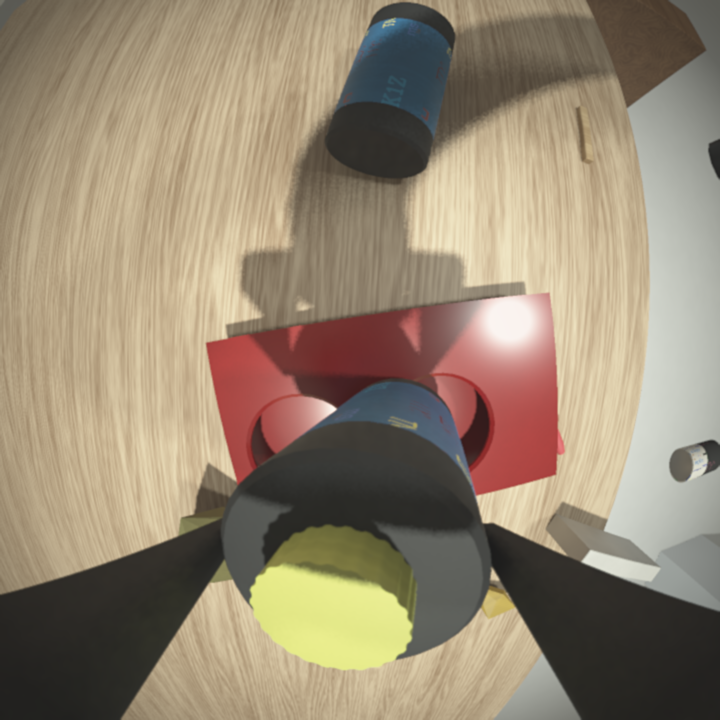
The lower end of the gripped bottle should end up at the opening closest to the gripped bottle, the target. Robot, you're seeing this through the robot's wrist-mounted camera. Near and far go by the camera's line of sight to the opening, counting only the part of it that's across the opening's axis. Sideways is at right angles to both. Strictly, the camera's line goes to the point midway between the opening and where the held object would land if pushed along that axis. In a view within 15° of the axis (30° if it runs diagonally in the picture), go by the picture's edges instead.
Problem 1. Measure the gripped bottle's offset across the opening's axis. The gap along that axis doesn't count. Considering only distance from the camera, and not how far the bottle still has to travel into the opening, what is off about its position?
It is too close to the camera
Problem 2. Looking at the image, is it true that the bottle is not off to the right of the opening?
Yes
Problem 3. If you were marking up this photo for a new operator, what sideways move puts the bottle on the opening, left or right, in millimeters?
Right, 19.8 mm
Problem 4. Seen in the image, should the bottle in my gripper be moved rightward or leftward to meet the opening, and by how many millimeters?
Rightward, 19.8 mm
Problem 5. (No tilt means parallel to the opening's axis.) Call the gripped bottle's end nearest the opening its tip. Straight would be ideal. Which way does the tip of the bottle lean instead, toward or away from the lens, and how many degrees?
Away from the lens, 8°
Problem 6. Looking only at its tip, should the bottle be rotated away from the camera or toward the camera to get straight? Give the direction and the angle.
Toward the camera, 8°
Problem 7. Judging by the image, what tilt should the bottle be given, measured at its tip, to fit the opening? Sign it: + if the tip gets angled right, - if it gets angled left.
-8°
